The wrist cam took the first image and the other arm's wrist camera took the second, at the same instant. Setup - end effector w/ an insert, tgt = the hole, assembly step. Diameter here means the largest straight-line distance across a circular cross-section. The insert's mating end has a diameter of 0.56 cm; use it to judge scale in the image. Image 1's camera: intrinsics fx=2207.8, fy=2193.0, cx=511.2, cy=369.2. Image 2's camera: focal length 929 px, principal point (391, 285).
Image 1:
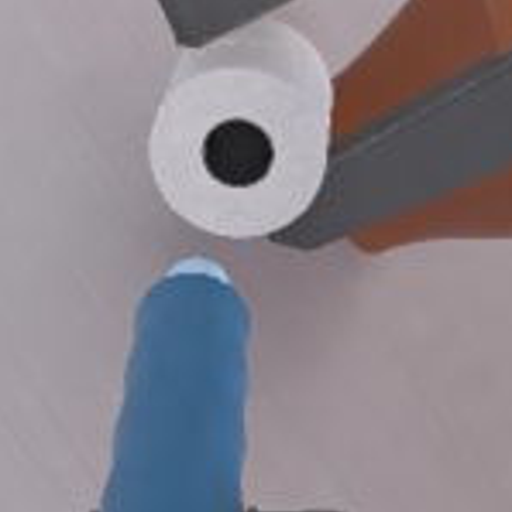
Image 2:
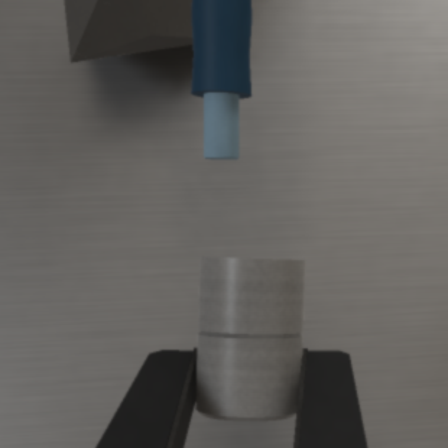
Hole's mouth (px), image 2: (253, 258)
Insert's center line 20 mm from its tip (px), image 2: (221, 31)
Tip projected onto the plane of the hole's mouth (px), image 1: (210, 234)

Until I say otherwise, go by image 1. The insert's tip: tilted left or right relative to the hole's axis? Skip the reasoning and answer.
Left

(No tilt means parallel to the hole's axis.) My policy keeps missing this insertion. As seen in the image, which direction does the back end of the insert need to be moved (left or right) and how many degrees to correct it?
Left, 2 degrees
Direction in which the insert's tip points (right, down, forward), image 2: [-0.01, 1.00, 0.06]

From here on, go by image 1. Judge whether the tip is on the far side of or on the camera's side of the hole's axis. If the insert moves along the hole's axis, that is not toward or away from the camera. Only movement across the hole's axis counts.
Far side

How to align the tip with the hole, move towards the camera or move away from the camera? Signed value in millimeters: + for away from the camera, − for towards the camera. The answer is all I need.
-8.2
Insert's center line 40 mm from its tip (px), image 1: (176, 471)
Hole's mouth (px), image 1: (238, 153)
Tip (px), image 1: (197, 287)
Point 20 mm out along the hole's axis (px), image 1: (223, 215)
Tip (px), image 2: (221, 158)
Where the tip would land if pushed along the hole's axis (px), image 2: (218, 257)
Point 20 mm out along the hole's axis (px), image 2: (257, 129)

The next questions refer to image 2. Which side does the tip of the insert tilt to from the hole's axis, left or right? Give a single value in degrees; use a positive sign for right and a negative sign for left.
1

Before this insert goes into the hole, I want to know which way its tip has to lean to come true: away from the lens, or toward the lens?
Toward the lens
